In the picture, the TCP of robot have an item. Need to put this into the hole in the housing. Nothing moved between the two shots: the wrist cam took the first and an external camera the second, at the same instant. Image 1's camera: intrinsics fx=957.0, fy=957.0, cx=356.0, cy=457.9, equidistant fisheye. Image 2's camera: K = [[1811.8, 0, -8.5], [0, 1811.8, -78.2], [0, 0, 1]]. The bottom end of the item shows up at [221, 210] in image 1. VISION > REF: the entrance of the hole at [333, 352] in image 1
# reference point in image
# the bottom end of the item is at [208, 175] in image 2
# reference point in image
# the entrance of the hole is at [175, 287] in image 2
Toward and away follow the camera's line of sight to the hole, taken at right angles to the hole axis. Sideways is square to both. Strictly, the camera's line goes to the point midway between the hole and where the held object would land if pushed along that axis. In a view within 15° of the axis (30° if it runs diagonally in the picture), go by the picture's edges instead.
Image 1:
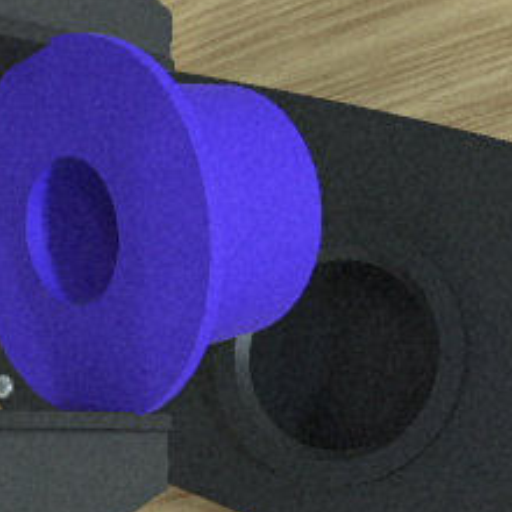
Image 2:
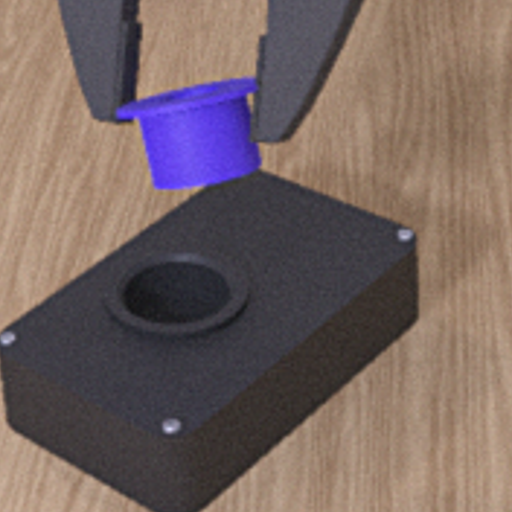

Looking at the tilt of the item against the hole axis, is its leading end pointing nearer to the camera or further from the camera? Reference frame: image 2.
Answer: nearer

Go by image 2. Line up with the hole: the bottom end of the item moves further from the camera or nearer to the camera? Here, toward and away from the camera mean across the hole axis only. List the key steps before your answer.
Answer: Image 2: leading end at [208, 175], hole at [175, 287]
Image 1: leading end at [221, 210], hole at [333, 352]
Let g be the gap along the axis, d the offset away from image 2's camera, and s the offset to the right in image 2
s ≈ 12.6 mm
In image 2 it looks 32.4 mm out along the axis: 0.81 g + 0.59 d - 0.01 s = 32.4
In image 1 it looks -12.8 mm across the axis (down is positive): 0.69 d - 0.73 s = -12.8
Solving: g = 44.0 mm, d = -5.2 mm
So: further

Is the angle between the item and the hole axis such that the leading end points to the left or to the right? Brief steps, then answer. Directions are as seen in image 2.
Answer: Leading end at [208, 175]
20 mm back along its center line: [193, 110]
If it were straight, that would be at [203, 117]
The difference has a component of 9.7 px to the left
At about 3.37 px/mm, that's 9.7 / 3.37 = 2.9 mm
Its tail end leans asin(2.9 / 20) = 8° that way, so its leading end points to the right
So: right

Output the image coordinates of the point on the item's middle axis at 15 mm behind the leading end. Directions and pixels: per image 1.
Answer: [135, 222]

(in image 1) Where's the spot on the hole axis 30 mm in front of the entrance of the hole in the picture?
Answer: [262, 327]

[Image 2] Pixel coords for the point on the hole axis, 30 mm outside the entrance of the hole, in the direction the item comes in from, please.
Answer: [168, 207]

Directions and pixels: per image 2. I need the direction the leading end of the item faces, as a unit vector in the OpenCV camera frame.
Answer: [0.22, 0.98, -0.01]

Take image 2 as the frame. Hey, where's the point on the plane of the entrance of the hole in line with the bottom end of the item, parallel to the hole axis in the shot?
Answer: [216, 295]

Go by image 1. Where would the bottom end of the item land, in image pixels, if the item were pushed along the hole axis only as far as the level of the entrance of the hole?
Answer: [333, 274]
